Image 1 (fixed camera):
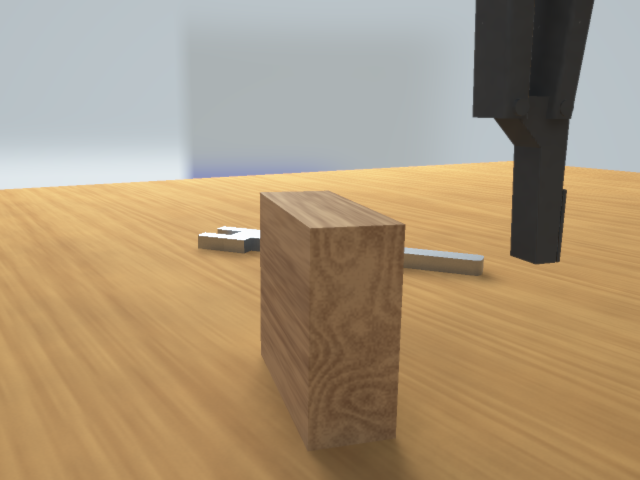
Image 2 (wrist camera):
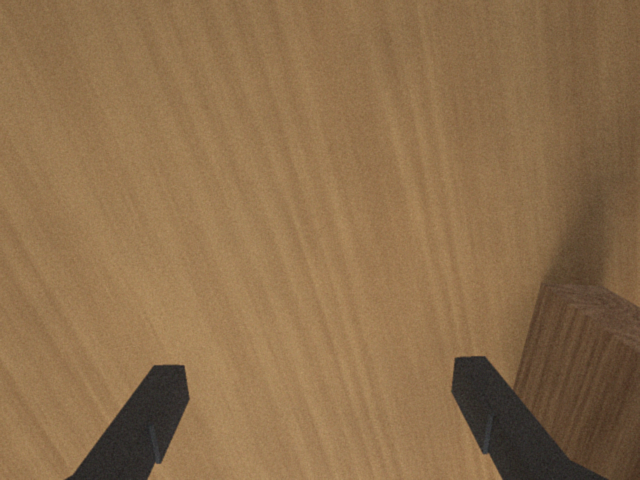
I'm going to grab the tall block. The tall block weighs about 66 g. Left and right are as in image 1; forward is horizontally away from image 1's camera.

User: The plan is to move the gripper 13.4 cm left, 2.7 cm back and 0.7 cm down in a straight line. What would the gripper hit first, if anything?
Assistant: The tall block
